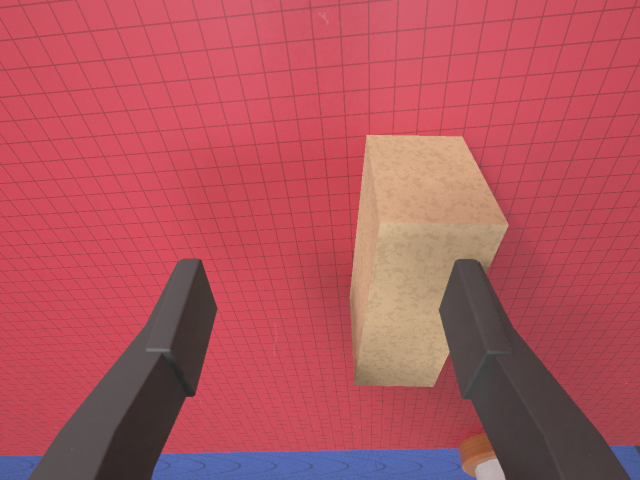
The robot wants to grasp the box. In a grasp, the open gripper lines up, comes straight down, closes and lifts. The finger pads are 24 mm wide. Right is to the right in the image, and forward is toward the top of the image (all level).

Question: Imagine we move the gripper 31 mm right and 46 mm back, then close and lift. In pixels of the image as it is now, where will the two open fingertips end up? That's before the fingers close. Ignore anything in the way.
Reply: (306, 356) and (496, 357)

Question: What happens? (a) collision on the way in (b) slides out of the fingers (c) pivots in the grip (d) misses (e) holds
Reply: d

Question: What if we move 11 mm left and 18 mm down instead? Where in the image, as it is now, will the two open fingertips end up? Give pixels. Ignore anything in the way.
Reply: (192, 247) and (405, 247)

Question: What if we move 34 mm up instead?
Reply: (182, 381) and (474, 384)

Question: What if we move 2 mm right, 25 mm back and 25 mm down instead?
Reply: (238, 277) and (423, 277)

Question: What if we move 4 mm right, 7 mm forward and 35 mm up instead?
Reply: (189, 371) and (498, 373)

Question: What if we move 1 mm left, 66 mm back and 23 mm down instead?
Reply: (245, 336) and (404, 337)
